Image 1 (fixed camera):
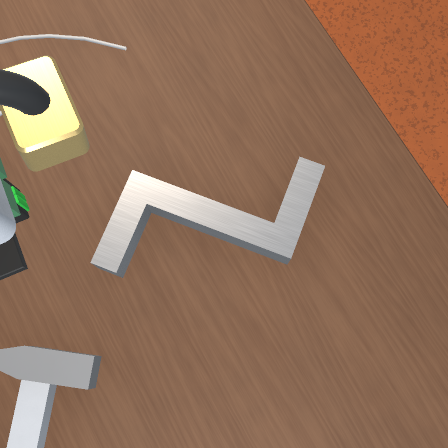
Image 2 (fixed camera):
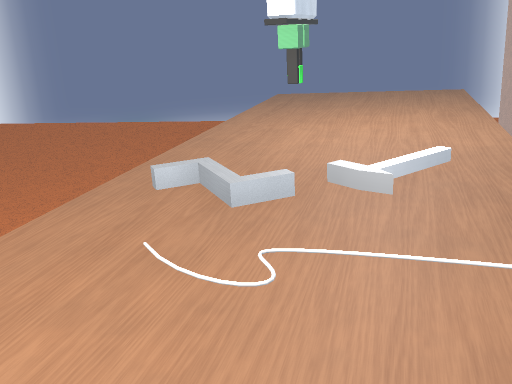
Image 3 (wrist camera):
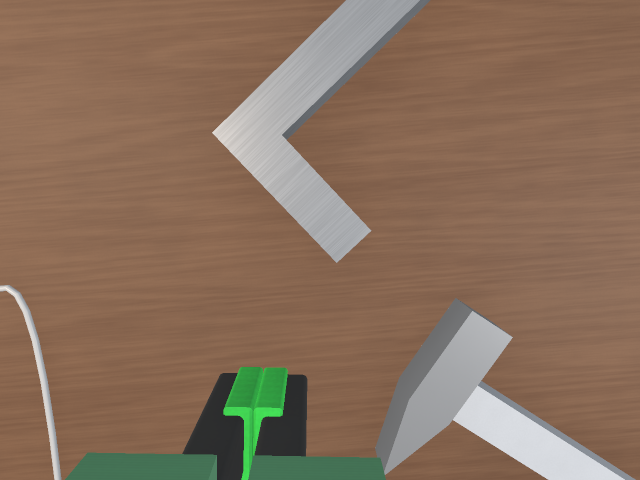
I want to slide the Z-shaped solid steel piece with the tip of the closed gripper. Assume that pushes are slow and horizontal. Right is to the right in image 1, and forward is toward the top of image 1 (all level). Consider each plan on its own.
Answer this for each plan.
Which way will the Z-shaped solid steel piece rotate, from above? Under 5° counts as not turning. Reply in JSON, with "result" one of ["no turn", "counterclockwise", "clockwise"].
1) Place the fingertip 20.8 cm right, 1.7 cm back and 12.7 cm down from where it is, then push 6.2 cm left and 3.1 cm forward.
{"result": "no turn"}
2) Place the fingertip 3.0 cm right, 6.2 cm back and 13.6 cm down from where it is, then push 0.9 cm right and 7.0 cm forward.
{"result": "clockwise"}
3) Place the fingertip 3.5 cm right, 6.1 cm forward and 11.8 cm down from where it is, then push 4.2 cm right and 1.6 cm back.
{"result": "no turn"}
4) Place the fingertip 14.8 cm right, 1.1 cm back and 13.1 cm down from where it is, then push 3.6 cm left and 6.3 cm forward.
{"result": "counterclockwise"}
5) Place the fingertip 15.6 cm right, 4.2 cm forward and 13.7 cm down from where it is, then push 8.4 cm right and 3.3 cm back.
{"result": "clockwise"}
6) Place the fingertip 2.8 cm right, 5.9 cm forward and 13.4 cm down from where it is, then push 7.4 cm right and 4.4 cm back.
{"result": "counterclockwise"}
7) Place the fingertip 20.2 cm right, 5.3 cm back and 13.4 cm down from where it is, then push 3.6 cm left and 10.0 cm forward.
{"result": "counterclockwise"}
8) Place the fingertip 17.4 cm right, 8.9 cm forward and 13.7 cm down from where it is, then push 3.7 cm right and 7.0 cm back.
{"result": "clockwise"}
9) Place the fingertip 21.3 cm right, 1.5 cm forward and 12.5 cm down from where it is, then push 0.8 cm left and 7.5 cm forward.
{"result": "counterclockwise"}
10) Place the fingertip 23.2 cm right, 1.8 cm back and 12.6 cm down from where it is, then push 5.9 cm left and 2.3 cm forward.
{"result": "no turn"}
